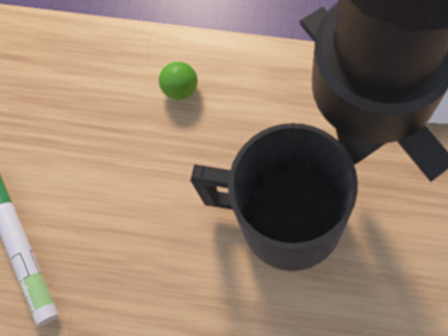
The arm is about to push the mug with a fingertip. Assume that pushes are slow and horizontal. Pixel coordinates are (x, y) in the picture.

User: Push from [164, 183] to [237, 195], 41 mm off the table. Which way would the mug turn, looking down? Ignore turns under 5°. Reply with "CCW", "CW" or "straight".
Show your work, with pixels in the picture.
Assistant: In the picture, it goes mostly right.
The center of mass is at [284, 203].
The push's line passes through the center of mass.
Pushing right, through the center of mass, slides it with almost no turn.
Answer: straight
